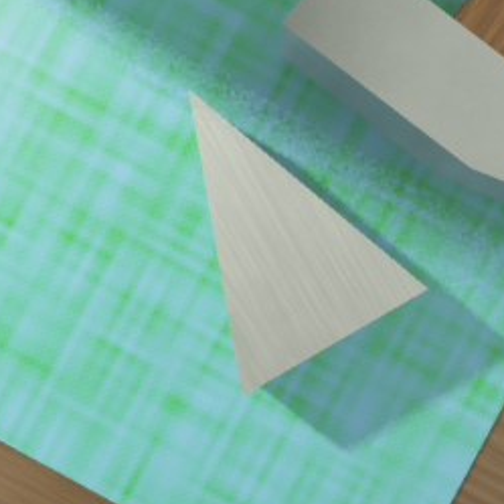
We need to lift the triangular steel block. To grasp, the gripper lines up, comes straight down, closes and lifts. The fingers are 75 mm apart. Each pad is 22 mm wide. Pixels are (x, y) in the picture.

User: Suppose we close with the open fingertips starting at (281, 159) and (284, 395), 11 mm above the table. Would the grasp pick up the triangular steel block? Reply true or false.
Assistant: false
